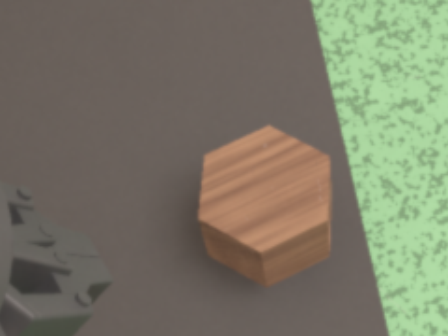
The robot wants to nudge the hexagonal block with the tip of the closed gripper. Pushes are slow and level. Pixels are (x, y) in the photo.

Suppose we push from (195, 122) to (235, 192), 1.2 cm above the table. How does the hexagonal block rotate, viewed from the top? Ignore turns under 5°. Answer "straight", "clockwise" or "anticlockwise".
anticlockwise
